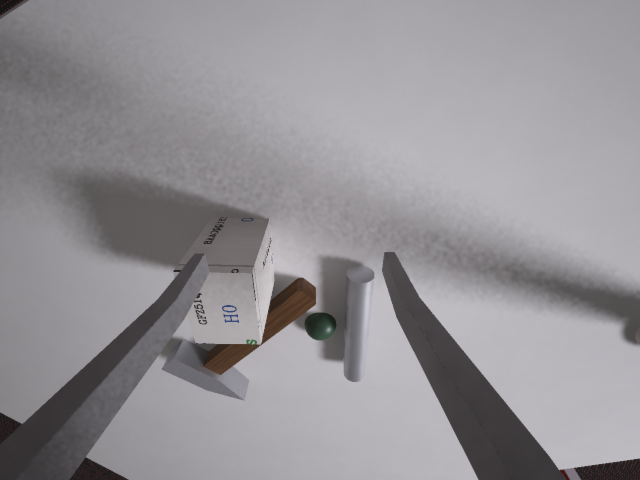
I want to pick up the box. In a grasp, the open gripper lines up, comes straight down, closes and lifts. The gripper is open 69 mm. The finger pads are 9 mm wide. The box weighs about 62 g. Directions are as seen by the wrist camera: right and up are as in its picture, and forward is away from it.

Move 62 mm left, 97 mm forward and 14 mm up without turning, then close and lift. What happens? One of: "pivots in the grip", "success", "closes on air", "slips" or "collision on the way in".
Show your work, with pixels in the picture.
Open fingertips: (177, 234) and (269, 233)
Their height above the table: 33 mm
Way in: clear.
The fingers overlap it by 41 mm from their tips.
They meet a corner or a slope.
That's too steep for friction to hold.
Answer: slips

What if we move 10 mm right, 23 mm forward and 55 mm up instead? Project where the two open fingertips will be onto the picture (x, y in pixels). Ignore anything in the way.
(247, 143) and (392, 142)

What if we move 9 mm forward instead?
(215, 261) and (378, 260)

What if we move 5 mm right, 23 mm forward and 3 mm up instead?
(236, 252) and (381, 251)

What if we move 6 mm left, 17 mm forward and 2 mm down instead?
(209, 265) and (361, 263)

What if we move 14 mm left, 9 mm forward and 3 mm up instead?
(182, 253) and (344, 251)

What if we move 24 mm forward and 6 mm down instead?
(227, 271) and (372, 270)

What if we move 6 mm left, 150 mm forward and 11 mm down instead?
(266, 261) and (340, 260)
